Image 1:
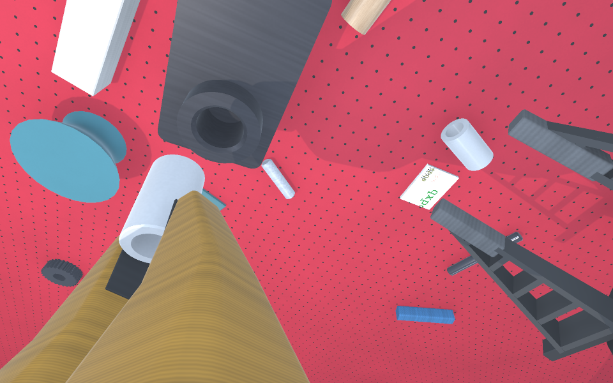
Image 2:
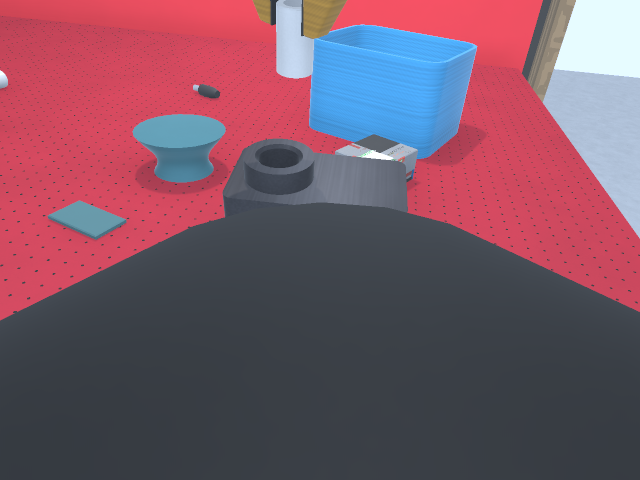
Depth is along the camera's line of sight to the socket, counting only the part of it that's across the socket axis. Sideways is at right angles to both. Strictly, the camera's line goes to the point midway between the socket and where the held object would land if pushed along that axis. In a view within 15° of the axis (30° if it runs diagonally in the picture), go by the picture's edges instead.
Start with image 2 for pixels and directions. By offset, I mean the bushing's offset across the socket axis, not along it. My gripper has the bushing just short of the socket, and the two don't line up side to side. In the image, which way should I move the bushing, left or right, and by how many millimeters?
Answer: Left, 7 mm
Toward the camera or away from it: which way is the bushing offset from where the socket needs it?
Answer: Away
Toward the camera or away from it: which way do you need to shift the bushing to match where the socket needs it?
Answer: Toward
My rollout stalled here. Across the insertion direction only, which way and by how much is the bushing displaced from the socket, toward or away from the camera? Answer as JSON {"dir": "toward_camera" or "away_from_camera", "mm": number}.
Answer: {"dir": "away_from_camera", "mm": 6}
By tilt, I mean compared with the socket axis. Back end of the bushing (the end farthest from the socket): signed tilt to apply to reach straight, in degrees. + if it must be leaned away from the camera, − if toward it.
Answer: 3°
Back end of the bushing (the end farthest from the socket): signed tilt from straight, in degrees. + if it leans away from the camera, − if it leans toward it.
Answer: -3°
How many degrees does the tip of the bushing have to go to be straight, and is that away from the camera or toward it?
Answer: 3°, toward the camera
